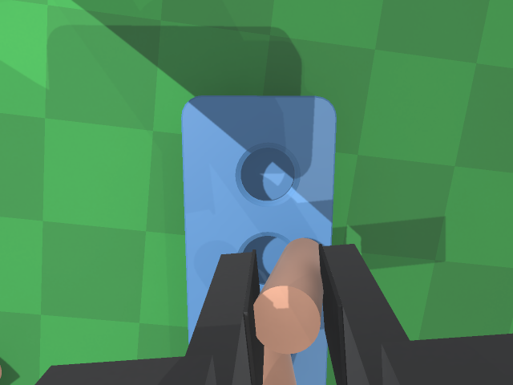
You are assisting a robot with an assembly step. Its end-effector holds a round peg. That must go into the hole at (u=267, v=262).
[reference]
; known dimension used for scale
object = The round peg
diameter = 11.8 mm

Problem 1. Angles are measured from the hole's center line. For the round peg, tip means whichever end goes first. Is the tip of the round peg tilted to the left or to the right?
The tip is tilted to the right.

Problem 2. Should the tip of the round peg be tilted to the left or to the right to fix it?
The tip should be tilted to the left.

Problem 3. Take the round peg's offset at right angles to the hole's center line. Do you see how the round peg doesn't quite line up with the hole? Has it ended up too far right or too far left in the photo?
It's ended up too far right.

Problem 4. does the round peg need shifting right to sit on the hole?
no

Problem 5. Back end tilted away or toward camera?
toward

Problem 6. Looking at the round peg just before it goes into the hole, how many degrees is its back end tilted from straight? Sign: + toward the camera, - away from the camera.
+10.0°
